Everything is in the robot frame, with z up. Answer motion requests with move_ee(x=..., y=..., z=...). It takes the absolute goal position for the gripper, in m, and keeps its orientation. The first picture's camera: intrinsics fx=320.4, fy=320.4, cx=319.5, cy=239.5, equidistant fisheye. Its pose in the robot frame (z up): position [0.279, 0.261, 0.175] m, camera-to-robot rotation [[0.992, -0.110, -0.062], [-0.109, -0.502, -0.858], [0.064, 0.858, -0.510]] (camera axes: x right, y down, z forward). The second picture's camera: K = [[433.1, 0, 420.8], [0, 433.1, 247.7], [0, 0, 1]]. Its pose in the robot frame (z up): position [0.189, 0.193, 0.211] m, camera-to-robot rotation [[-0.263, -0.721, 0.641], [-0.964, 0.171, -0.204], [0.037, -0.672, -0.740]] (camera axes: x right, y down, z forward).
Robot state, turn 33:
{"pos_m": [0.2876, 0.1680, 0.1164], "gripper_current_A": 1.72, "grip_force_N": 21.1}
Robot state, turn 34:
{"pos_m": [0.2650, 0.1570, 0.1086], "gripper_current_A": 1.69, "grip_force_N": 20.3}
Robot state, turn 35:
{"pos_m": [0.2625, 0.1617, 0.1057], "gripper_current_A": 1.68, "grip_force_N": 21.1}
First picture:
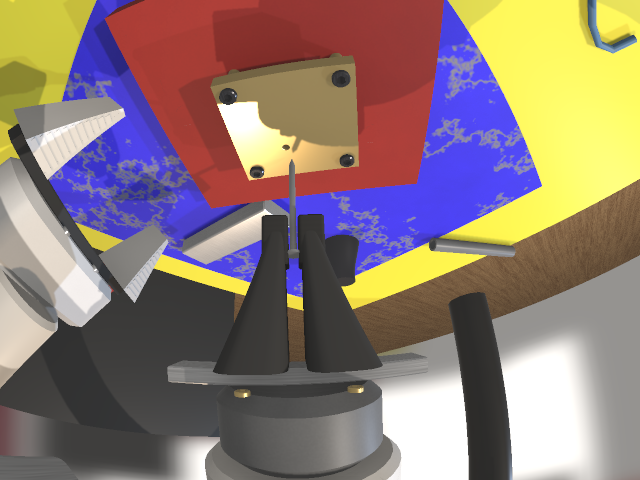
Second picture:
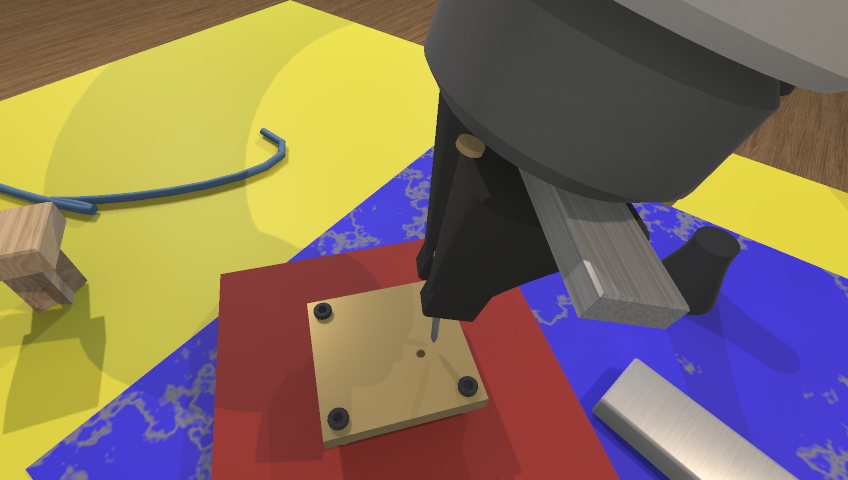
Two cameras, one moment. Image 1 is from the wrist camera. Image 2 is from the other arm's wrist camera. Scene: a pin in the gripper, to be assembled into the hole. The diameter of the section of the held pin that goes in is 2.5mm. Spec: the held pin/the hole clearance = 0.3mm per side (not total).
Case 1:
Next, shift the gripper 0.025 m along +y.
move_ee(x=0.2625, y=0.1867, z=0.1057)
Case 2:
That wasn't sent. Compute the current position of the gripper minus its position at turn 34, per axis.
[-0.0025, 0.0047, -0.0029]
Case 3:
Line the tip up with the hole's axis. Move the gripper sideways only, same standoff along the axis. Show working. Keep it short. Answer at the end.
Now at [0.2625, 0.1617, 0.1057]
Move by [-0.0017, 0.0051, 0.0000]
x: 0.2625 - 0.0017 = 0.2608
y: 0.1617 + 0.0051 = 0.1668
z: 0.1057 + 0.0000 = 0.1057
So: move_ee(x=0.2608, y=0.1668, z=0.1057)
